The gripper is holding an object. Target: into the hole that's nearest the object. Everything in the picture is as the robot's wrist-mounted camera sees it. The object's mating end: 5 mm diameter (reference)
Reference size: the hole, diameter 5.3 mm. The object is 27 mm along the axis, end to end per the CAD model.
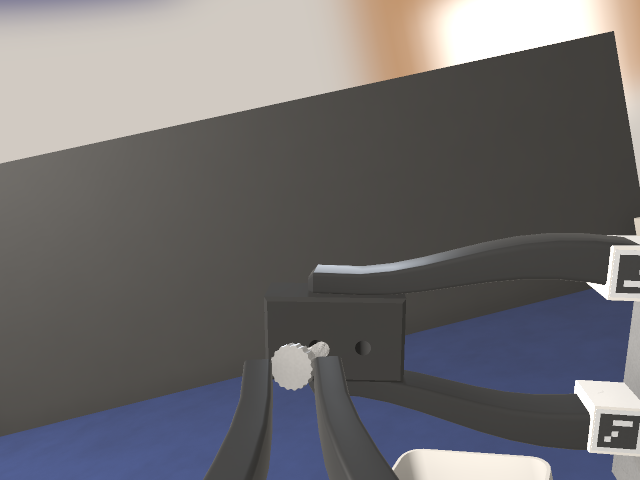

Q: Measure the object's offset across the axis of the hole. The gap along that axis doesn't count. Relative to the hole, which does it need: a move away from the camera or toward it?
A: away
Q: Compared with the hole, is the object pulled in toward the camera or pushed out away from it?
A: Pulled in
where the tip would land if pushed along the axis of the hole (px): (324, 334)
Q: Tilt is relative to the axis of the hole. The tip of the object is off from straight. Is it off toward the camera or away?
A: away
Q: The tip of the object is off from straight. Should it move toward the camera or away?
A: toward
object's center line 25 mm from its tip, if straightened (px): (316, 388)
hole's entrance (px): (316, 347)
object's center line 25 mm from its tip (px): (293, 366)
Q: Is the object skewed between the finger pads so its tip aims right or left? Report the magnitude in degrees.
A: right, 22°
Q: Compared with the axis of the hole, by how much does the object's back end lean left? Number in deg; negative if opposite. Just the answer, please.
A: 17
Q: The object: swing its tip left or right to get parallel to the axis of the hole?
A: left
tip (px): (322, 349)
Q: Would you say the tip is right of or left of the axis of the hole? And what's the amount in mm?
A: right, 1.9 mm
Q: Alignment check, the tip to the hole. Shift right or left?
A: left
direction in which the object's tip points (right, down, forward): [0.31, 0.01, 0.95]
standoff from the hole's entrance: 11.6 mm
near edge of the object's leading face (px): (323, 341)
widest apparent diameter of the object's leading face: 16 px
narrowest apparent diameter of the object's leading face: 14 px
